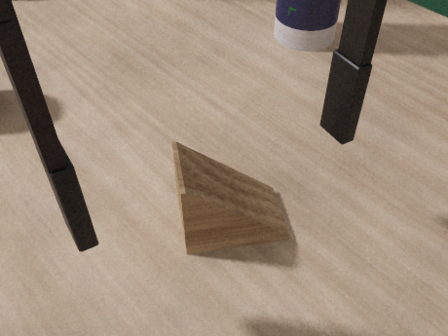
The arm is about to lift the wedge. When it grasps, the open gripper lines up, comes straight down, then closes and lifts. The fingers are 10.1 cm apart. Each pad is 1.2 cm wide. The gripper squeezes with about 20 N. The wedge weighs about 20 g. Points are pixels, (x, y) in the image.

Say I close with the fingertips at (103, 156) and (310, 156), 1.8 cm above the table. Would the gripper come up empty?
Yes.
